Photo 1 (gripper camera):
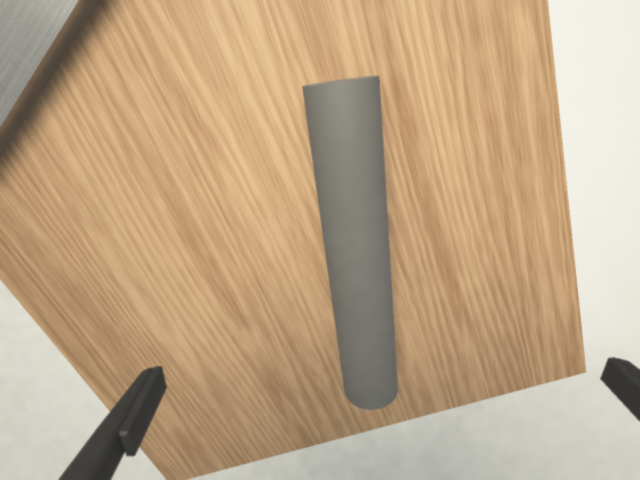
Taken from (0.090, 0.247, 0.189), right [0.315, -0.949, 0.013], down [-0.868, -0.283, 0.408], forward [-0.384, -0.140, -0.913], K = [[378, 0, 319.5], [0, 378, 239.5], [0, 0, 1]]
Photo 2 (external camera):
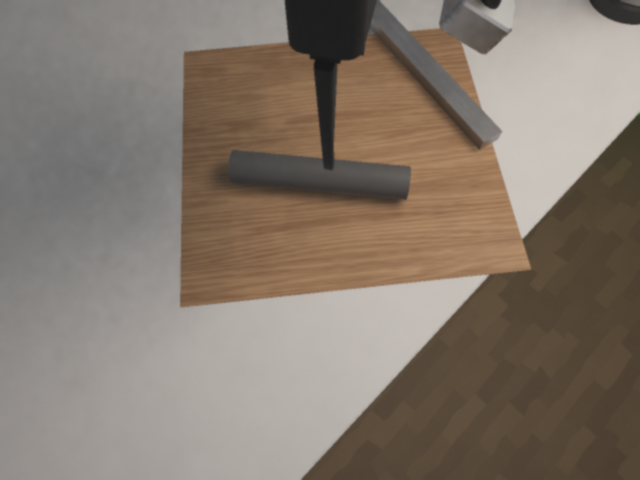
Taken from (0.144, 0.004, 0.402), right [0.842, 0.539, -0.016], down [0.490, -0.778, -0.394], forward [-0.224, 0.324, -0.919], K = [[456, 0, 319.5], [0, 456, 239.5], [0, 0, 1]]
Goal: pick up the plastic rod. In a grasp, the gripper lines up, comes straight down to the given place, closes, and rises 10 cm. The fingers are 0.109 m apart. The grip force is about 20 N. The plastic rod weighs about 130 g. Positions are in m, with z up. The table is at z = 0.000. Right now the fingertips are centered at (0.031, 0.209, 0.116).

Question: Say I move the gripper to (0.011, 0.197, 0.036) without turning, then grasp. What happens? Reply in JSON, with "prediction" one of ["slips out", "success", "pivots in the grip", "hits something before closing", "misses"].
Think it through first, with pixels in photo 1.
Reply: Open fingertips: (247, 285) and (480, 281)
Their height above the table: 0.036 m
Way in: clear.
Between the pads: nothing. They close 0.004 m short of it.
Answer: {"prediction": "misses"}

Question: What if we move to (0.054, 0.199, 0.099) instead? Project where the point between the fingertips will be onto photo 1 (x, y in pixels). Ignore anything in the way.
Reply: (441, 272)

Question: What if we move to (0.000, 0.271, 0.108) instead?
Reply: (134, 379)
